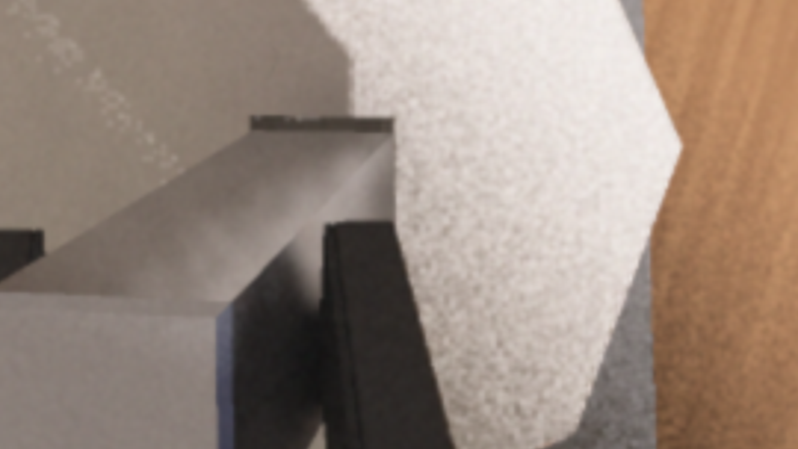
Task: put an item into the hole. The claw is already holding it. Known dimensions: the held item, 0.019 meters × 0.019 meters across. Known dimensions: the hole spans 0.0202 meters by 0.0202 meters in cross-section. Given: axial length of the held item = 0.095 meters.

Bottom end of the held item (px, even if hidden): (324, 204)
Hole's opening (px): (322, 191)
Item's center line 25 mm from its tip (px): (288, 242)
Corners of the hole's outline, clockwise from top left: (250, 115), (394, 116), (395, 267), (249, 266)
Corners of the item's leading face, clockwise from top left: (260, 137), (387, 139), (390, 274), (262, 270)
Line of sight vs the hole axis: 11.1°
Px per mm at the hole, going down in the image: 7.5
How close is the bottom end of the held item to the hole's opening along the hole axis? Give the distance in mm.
Hard to tell when looking along the axis: probably 0 to 22 mm. A side view would help.
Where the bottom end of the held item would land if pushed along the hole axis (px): (322, 191)
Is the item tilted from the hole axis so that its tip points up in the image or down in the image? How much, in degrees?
1.4° down
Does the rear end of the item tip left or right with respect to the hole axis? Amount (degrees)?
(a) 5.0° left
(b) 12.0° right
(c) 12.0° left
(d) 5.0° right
c
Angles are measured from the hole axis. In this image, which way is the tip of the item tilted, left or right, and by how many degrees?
Right, 12.0 degrees
